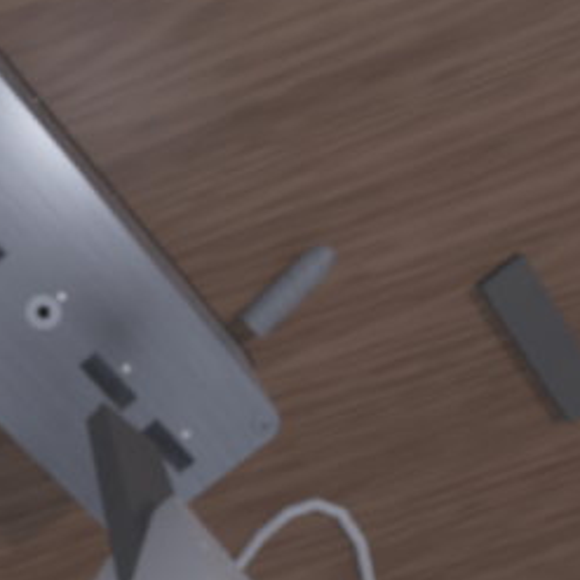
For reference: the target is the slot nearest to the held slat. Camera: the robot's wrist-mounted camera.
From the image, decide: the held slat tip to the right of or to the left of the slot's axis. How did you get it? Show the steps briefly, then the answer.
Tip at (122,433), slot at (108,382)
Gap along the axis ≈ 43.1 mm
Pushed straight in, it lands at (117,375)
Its miss has a component of 9.7 px right
Scale that way ≈ 3.57 px/mm
Offset = 9.7 / 3.57 = 2.7 mm
So: right

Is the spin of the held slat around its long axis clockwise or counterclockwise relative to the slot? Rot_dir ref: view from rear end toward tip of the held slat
counterclockwise

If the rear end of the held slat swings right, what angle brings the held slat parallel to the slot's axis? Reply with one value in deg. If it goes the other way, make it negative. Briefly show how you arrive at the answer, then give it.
Tip at (122,433)
30 mm back along its center line: (139,492)
If it were straight, that would be at (126,488)
The difference has a component of 12.3 px right
At about 4.93 px/mm, that's 12.3 / 4.93 = 2.5 mm
Its rear end leans asin(2.5 / 30) = 5° that way, so its tip points left
So: -5

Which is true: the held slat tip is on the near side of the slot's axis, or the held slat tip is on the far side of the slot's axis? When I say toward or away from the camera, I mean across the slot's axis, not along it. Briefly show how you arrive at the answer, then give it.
Tip at (122,433), slot at (108,382)
Gap along the axis ≈ 43.1 mm
Pushed straight in, it lands at (117,375)
Its miss has a component of 7.1 px to the near side
Scale that way ≈ 3.41 px/mm
Offset = 7.1 / 3.41 = 2.1 mm
So: near side

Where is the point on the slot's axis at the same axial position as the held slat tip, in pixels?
(111,441)

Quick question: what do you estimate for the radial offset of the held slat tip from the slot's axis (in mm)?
3.4 mm
